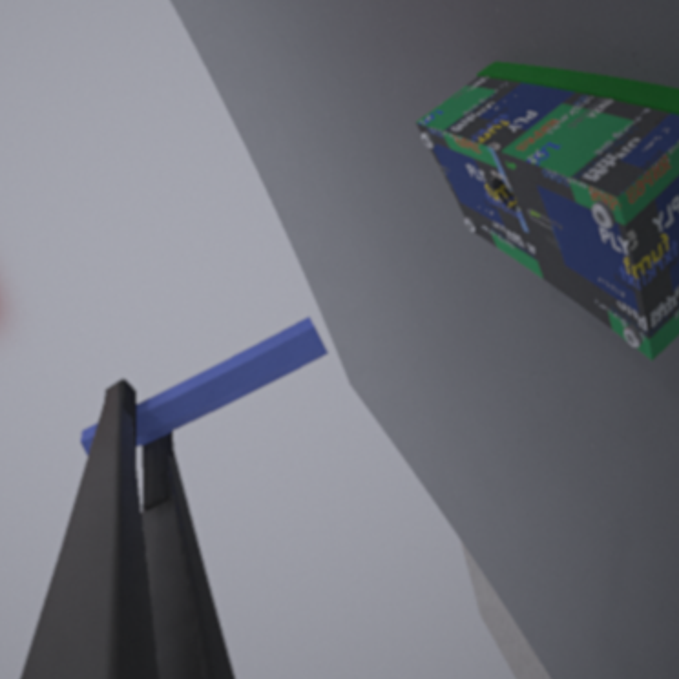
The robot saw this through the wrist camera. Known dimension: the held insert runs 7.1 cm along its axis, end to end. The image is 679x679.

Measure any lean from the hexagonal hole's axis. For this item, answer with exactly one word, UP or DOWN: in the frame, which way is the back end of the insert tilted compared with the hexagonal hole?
UP

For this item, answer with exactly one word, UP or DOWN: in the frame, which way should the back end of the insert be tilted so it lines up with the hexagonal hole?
DOWN

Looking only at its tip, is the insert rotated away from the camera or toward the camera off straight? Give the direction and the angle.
Away from the camera, 3°

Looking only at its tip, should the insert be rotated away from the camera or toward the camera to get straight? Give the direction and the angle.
Toward the camera, 3°

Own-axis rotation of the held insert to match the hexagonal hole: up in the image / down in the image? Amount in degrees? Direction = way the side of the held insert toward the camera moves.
Up, 1°

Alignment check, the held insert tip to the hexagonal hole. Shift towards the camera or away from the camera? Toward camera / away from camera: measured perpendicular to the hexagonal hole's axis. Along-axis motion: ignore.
Away

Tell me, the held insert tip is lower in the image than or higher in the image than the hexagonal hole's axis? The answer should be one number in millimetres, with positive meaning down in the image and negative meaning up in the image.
1.5
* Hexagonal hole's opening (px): (504, 193)
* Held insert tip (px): (319, 334)
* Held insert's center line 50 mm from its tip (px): (153, 418)
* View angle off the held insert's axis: 89°
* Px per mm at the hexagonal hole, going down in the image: 3.6
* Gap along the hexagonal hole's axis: 65.1 mm
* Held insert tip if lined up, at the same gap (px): (316, 329)
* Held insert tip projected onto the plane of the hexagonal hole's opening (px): (512, 193)
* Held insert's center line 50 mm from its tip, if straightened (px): (165, 433)
